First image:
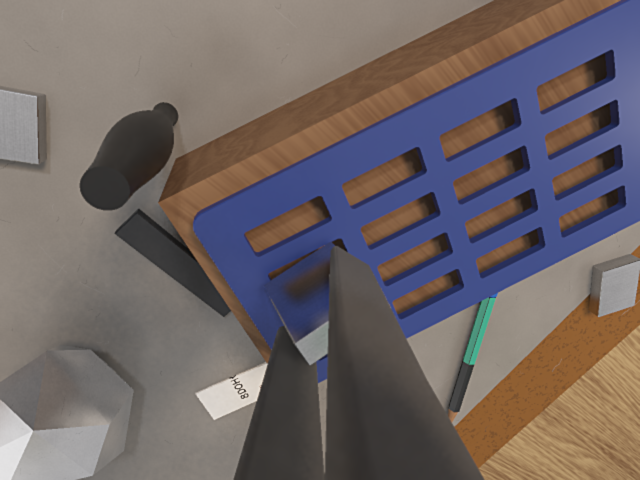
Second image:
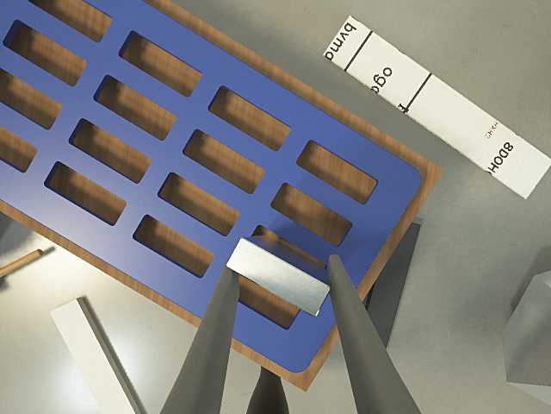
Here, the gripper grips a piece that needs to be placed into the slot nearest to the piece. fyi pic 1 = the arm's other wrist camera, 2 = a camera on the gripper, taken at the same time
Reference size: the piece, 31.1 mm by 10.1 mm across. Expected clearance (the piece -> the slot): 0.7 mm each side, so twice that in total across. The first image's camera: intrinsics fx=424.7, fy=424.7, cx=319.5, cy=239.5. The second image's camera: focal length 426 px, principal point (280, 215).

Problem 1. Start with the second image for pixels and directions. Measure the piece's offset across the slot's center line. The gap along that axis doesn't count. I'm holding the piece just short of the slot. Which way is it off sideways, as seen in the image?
Right.

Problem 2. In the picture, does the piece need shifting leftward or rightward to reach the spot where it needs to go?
It needs shifting leftward.

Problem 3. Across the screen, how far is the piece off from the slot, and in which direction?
2.1 mm to the right

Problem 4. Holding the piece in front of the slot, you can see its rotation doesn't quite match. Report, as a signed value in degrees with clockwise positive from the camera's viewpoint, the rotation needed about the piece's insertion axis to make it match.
+3 degrees

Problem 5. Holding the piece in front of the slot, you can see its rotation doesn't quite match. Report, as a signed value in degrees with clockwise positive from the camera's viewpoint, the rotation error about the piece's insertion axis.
-3 degrees

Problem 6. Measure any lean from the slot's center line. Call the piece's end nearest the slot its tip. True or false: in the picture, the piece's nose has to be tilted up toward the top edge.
True

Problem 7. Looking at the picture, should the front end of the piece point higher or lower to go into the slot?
higher

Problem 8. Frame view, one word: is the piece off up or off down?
down

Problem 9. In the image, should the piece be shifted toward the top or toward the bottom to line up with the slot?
Toward the top

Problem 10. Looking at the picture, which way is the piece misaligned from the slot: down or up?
Down

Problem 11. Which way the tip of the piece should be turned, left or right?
It should be turned to the left.

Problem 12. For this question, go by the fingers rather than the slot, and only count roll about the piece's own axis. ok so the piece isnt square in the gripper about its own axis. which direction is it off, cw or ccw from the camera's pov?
cw
